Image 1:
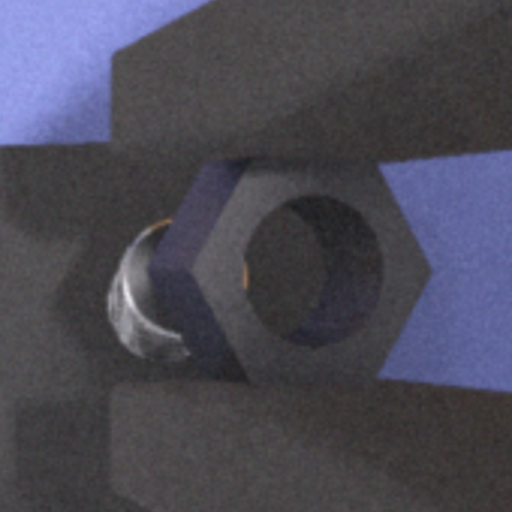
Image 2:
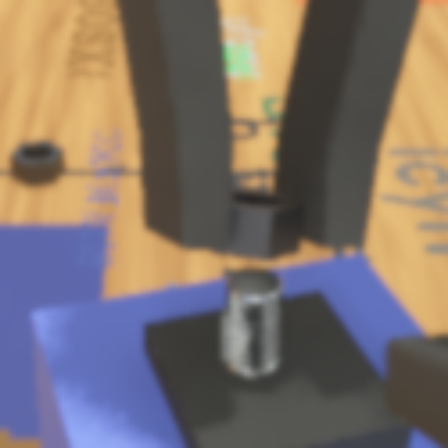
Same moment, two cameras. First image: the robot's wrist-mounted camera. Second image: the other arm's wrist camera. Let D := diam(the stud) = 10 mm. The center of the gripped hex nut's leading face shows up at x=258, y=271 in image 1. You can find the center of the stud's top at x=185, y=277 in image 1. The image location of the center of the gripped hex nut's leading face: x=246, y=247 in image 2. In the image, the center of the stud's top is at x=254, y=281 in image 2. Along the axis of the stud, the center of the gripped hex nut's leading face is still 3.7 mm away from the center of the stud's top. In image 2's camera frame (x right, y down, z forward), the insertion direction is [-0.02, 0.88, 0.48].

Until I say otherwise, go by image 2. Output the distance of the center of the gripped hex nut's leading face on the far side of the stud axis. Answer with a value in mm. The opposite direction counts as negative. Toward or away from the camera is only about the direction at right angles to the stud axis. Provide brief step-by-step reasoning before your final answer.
Leading end at x=246, y=247, stud at x=254, y=281
Gap along the axis ≈ 3.7 mm
Pushed straight on, it lands at x=245, y=265
Its miss has a component of 16.2 px away from the camera
Scale that way ≈ 3.39 px/mm
Offset = 16.2 / 3.39 = 4.8 mm
So: +4.8
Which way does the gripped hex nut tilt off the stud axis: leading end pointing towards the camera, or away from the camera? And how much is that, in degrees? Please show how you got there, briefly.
If it were straight, the gripped hex nut would be seen about 56° from end-on
It's seen about 76° from end-on
Its top leans 76 - 56 = 20° away from the camera, so its leading end points towards the camera
So: Towards, 20°
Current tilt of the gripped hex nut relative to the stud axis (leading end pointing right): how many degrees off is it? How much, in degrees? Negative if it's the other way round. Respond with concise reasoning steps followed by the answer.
Leading end at x=246, y=247
10 mm back along its center line: x=252, y=190
If it were straight, that would be at x=248, y=197
The difference has a component of 2.8 px right
At about 5.93 px/mm, that's 2.8 / 5.93 = 0.5 mm
Its top leans asin(0.5 / 10) = 3° that way, so its leading end points left
So: -3
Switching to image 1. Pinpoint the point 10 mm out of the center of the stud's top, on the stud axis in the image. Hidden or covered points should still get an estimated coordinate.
x=200, y=254
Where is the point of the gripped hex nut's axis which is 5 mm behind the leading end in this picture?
x=290, y=271
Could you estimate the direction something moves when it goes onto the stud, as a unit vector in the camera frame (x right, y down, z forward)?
[0.10, 0.17, 0.98]
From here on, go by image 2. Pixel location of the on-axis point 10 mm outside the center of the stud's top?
x=257, y=232
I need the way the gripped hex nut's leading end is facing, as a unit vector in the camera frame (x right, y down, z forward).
[-0.09, 0.98, 0.16]
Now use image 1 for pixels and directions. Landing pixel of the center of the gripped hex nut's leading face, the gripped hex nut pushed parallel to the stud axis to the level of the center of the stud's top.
x=251, y=279
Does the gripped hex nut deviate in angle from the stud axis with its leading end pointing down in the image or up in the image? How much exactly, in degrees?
Up, 10°
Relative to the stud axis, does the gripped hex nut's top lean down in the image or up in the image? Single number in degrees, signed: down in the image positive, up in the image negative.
+10
